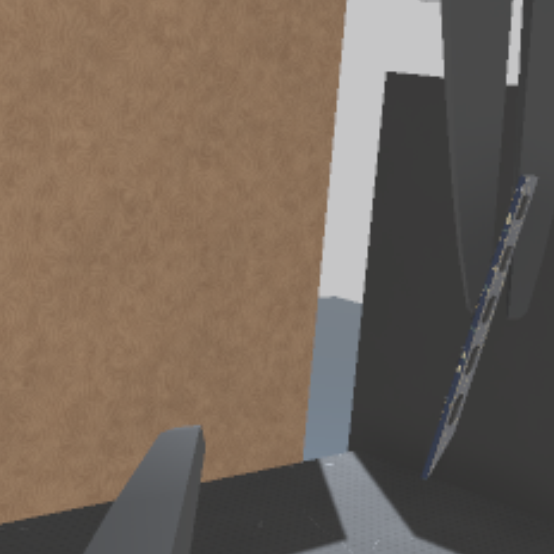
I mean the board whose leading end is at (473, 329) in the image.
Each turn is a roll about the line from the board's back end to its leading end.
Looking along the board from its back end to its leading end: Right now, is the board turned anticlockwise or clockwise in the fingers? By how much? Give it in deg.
11 deg anticlockwise
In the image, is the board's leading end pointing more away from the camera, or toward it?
toward
